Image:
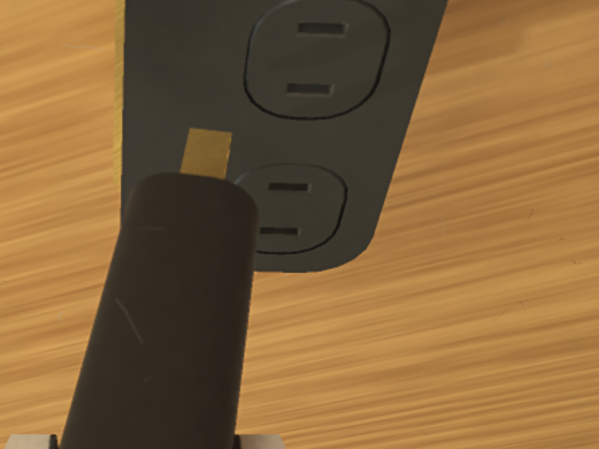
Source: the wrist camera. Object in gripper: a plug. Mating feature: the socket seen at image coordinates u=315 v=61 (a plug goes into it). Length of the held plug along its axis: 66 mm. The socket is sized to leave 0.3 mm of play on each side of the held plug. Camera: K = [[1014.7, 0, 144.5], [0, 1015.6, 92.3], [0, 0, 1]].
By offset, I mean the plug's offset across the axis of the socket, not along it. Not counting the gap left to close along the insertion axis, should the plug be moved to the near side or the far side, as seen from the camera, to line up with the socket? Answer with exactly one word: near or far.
near
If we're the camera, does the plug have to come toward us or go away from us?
toward us
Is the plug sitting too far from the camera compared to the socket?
Yes
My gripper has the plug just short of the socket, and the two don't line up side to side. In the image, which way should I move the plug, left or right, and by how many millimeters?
Right, 17.7 mm
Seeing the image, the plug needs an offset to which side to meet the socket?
The right
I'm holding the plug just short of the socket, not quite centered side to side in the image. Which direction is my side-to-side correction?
Rightward.
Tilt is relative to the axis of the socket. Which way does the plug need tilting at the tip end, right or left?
Left
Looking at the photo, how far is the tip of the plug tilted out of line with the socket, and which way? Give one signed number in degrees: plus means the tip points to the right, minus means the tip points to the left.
8°
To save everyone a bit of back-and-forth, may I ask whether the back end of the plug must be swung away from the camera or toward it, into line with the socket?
Away
